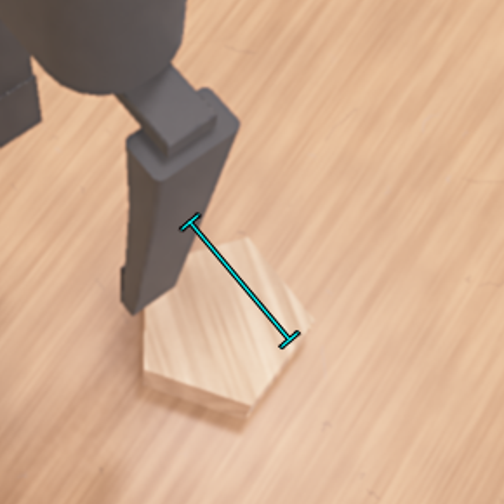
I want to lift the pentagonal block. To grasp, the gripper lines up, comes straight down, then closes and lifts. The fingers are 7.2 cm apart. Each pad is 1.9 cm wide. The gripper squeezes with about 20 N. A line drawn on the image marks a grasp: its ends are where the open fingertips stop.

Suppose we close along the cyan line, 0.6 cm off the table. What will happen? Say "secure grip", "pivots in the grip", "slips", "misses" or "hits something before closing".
hits something before closing
